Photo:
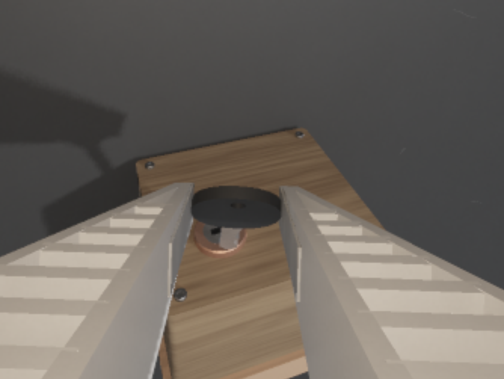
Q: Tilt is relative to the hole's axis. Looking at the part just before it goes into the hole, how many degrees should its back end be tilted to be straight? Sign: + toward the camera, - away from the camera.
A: -25.4°
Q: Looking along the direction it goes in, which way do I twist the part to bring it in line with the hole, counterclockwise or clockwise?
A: Twist it 19.8° counterclockwise.
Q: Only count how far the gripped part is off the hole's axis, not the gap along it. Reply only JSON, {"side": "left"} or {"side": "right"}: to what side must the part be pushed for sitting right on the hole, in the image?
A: {"side": "left"}
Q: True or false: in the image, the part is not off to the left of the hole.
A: True
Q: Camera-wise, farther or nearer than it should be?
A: Nearer
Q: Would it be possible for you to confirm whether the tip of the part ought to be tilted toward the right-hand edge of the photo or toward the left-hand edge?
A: It ought to be tilted toward the right-hand edge.
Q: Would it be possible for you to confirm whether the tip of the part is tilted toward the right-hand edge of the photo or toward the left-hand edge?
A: It is tilted toward the left-hand edge.
